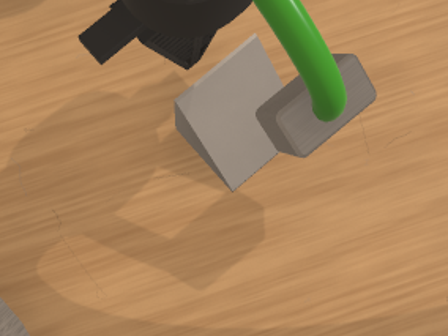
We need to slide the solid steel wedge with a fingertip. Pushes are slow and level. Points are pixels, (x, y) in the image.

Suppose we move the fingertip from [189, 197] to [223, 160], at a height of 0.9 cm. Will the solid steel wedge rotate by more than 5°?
Yes
